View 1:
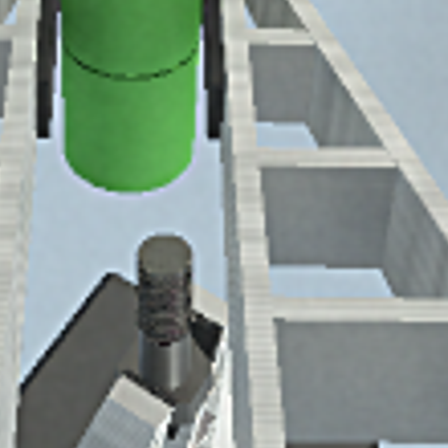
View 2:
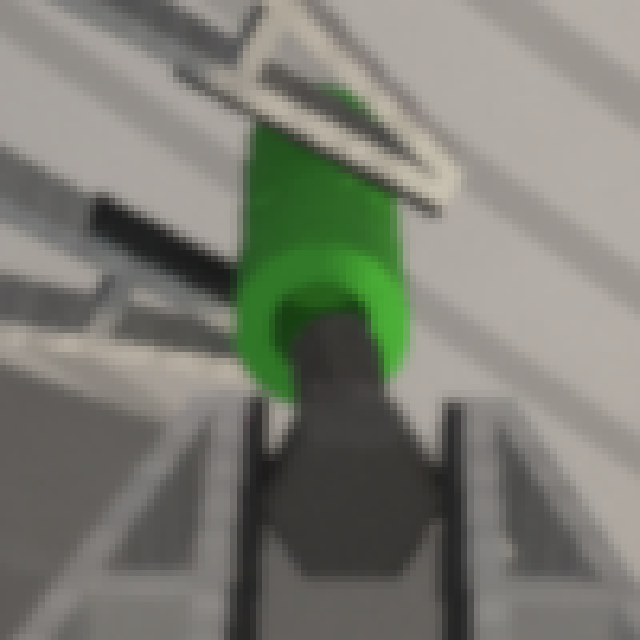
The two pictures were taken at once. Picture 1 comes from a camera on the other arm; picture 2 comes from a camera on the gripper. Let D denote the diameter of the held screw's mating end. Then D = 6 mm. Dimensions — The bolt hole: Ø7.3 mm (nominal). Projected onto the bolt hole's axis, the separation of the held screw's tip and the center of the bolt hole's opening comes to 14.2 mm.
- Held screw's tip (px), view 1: (165, 253)
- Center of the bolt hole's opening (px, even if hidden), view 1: (128, 145)
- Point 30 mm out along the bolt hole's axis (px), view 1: (125, 341)
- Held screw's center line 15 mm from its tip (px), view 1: (164, 344)
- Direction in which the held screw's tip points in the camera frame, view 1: [-0.02, -0.78, -0.62]
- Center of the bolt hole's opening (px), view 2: (321, 329)
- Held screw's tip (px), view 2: (336, 354)
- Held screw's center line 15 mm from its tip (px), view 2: (346, 447)
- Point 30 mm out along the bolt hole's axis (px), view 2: (324, 516)
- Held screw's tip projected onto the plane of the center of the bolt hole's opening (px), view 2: (333, 276)
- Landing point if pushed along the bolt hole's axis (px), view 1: (168, 154)
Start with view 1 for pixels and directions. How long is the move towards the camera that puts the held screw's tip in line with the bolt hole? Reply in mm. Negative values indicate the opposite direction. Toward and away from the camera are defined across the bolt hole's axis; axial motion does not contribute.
-1.1
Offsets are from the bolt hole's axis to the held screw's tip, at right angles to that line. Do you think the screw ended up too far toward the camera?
Yes
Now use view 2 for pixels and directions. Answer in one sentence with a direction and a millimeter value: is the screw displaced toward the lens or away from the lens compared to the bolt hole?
It is displaced 4.0 mm toward the lens.
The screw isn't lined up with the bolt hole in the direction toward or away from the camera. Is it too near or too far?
Too near
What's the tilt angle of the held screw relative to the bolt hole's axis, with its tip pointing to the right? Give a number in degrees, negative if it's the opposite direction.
-2
